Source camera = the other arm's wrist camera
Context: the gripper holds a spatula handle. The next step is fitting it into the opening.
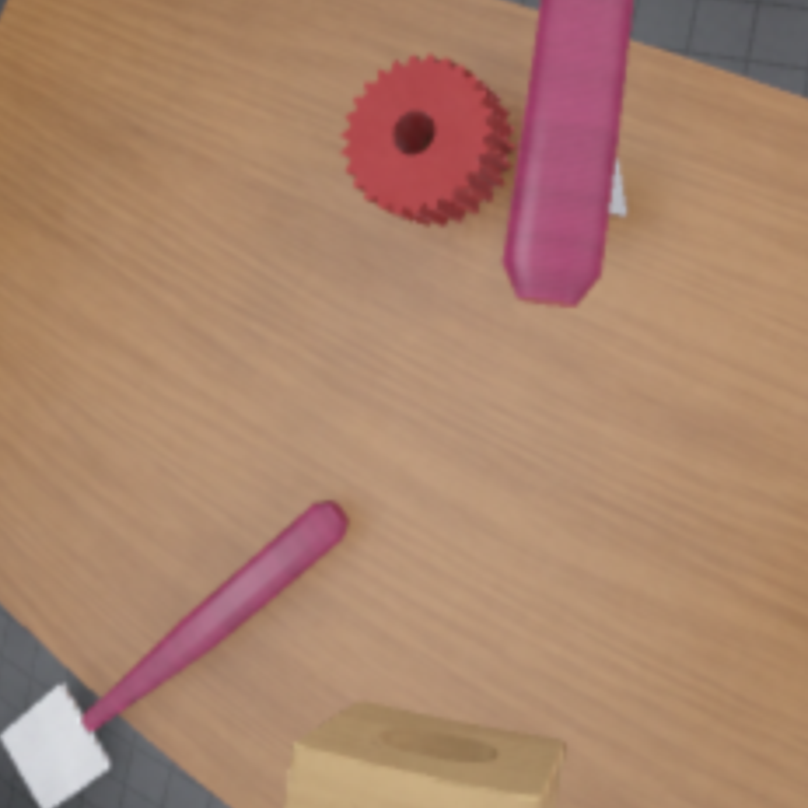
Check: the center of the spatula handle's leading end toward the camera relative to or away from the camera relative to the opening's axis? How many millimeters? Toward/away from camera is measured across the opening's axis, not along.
Away, 7 mm
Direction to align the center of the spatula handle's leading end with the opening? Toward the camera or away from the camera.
Toward
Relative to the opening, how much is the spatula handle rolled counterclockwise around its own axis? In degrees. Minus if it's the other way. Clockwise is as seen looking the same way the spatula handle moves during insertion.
+6
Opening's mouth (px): [438, 744]
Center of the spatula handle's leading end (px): [546, 302]
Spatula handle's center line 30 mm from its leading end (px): [578, 69]
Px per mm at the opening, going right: 9.1
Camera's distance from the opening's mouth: 11.4 cm
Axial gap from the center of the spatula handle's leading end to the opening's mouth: 53 mm
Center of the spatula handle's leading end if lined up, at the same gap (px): [506, 288]
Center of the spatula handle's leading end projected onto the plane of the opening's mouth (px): [483, 732]
